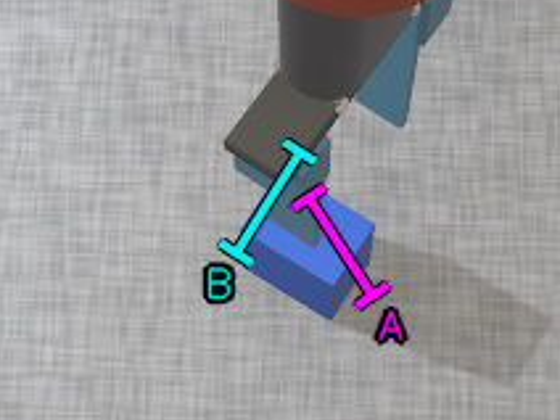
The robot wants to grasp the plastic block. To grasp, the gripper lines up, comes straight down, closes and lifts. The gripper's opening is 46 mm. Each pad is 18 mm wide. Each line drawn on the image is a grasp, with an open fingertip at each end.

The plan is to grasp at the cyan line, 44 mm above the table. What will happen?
The fingers miss it, and close on air.
